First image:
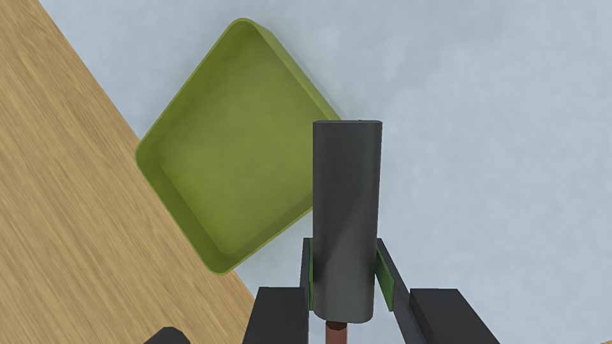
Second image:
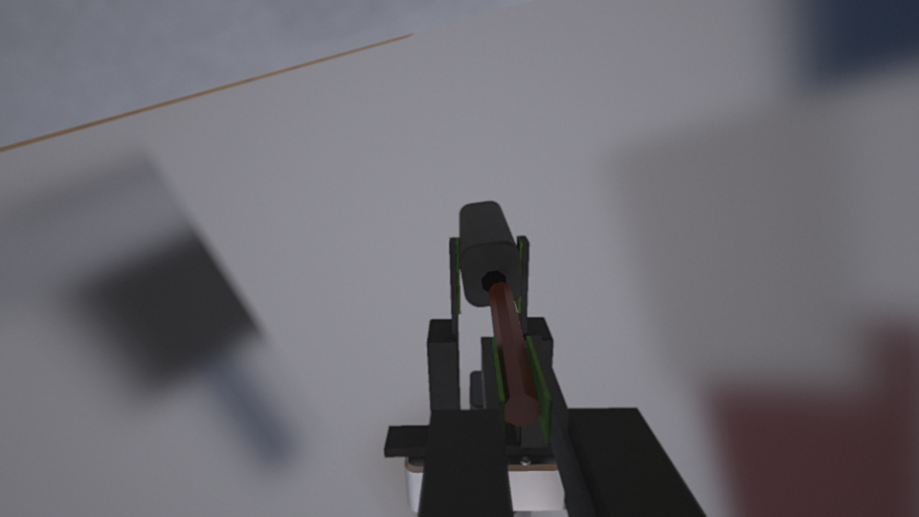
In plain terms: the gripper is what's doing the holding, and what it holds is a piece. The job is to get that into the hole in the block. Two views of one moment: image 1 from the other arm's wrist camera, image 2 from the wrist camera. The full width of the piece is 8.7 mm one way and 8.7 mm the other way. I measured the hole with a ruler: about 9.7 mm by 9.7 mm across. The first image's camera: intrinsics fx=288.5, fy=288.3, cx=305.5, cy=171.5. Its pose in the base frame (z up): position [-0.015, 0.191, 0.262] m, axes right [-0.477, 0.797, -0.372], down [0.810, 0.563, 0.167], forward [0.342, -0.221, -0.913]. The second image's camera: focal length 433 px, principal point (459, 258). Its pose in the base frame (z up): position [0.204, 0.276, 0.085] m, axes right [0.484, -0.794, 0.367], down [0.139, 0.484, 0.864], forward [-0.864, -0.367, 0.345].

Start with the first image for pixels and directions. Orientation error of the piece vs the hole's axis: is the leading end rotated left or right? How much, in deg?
1.0° left
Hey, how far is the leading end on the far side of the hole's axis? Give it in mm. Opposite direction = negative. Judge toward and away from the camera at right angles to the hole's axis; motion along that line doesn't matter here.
-1.8
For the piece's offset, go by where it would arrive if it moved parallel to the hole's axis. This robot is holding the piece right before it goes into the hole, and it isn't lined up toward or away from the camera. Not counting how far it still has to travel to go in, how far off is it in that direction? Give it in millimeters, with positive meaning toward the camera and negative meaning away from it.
+1.8 mm
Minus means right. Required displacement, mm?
-1.9 mm
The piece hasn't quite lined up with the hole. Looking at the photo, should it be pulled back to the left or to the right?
It should be pulled back to the right.
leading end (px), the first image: (336, 322)
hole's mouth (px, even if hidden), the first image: (341, 305)
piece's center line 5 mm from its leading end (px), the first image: (336, 332)
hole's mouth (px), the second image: (493, 282)
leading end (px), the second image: (500, 292)
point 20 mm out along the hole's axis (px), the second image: (498, 304)
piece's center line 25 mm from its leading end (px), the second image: (506, 324)
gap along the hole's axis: 6.7 mm
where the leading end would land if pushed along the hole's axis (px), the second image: (499, 285)
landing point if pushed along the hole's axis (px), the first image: (336, 308)
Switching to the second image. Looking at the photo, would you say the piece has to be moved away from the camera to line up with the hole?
No
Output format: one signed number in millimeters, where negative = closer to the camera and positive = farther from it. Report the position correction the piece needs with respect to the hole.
-2.0
